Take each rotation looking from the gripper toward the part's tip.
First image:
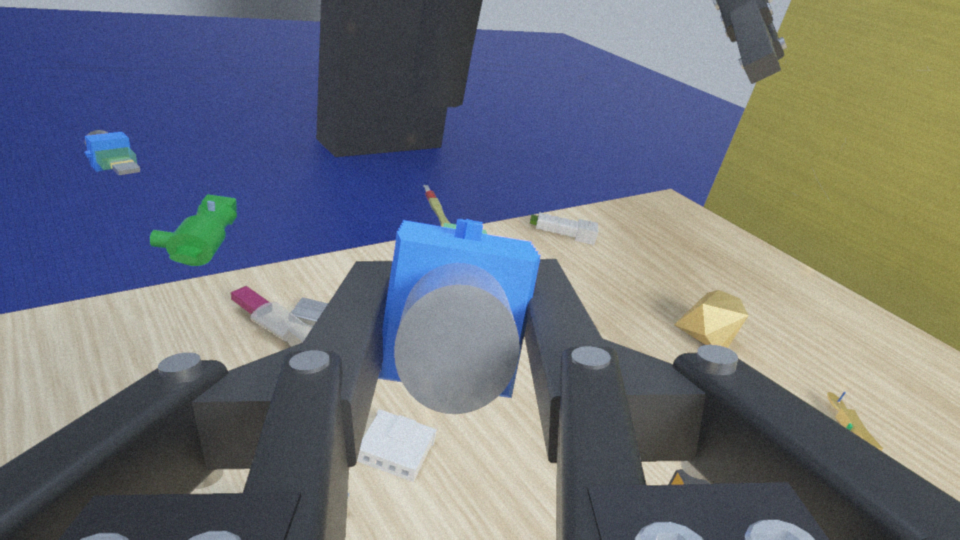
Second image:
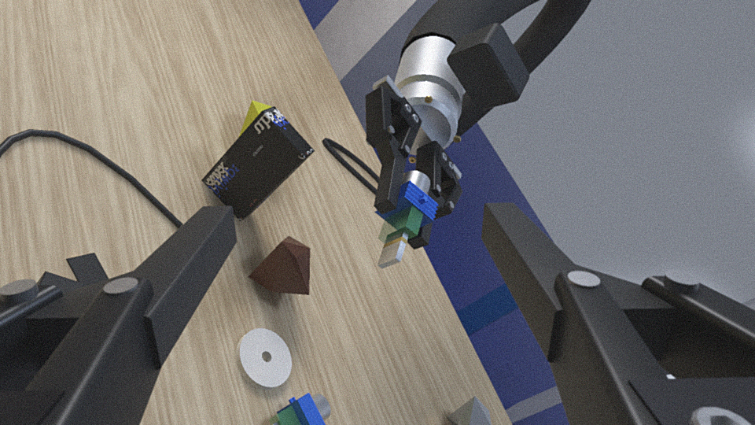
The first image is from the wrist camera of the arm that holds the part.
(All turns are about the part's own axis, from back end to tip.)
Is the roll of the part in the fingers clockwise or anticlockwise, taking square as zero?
Clockwise

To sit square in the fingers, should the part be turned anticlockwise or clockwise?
Anticlockwise
